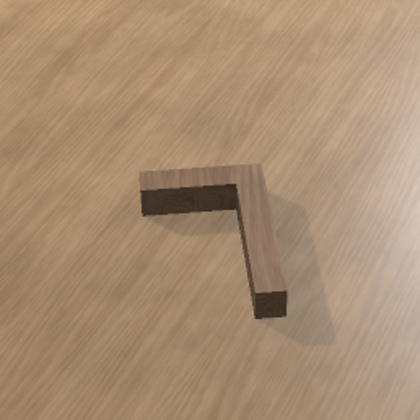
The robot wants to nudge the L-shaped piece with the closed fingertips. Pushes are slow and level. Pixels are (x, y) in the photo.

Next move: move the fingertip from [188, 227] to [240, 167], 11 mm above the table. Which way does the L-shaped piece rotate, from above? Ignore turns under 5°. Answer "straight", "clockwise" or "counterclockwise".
clockwise
